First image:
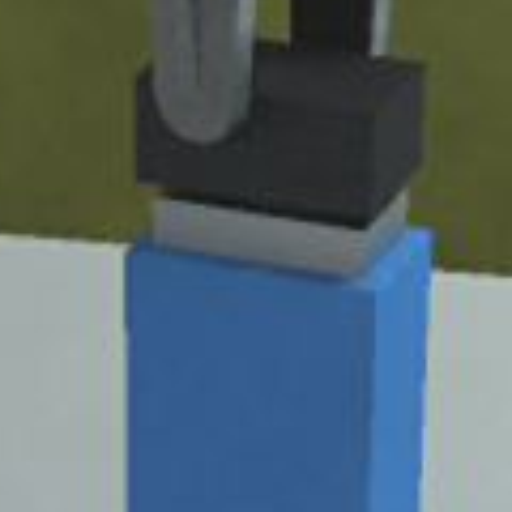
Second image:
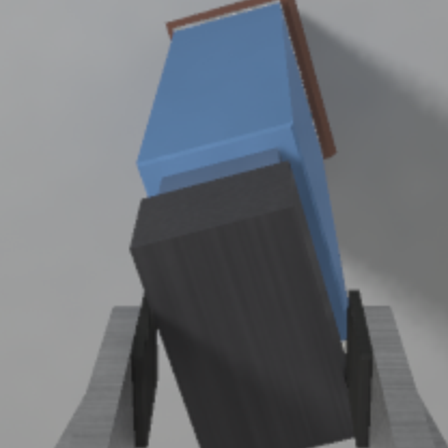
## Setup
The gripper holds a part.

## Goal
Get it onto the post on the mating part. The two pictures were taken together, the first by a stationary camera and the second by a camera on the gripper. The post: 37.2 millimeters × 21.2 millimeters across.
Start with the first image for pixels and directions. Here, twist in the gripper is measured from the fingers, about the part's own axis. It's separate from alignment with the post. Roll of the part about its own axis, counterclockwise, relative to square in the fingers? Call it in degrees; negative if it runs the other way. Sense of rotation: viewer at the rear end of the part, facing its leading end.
16
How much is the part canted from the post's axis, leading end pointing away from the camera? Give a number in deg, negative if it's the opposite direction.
0
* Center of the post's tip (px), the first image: (280, 192)
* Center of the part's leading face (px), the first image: (279, 175)
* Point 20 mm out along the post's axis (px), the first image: (282, 77)
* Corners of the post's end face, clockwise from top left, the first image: (152, 197), (201, 154), (407, 187), (364, 232)
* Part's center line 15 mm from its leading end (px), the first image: (281, 89)
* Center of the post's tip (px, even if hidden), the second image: (248, 277)
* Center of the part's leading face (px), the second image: (248, 287)
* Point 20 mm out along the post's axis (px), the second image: (248, 339)
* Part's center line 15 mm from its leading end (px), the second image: (249, 333)
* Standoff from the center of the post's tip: 3.0 mm
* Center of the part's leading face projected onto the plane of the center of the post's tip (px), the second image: (248, 278)
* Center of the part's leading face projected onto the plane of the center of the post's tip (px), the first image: (279, 192)
